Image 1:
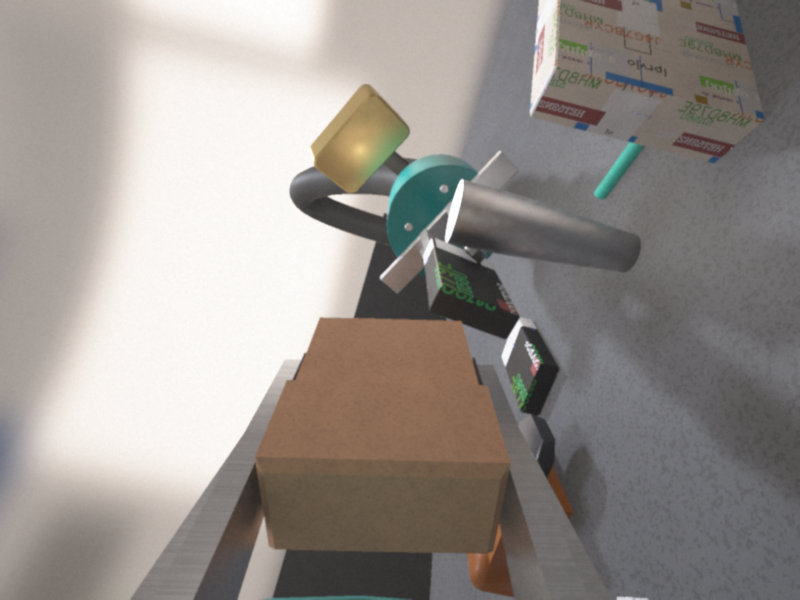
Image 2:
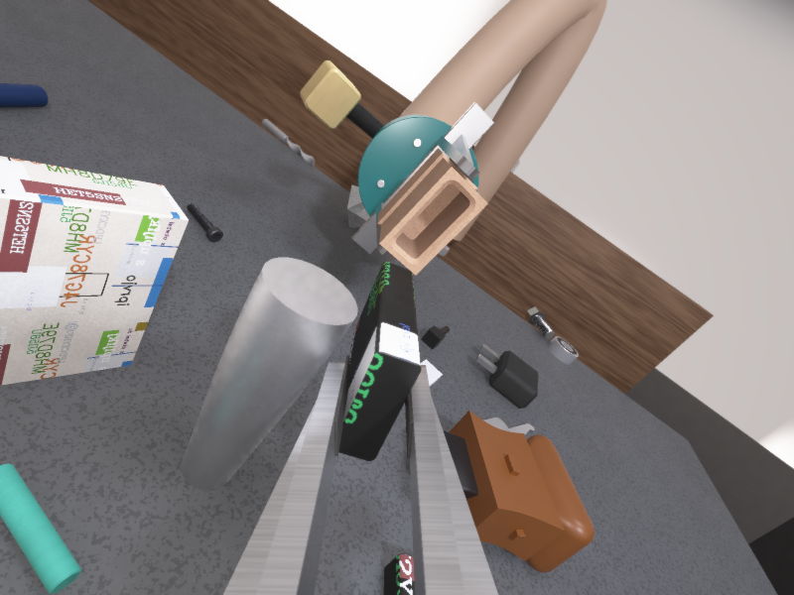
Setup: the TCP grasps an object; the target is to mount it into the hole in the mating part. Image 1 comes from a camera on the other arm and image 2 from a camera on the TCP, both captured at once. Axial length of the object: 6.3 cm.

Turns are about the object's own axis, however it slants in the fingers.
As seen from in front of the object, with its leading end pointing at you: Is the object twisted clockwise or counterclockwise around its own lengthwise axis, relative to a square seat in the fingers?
Counterclockwise
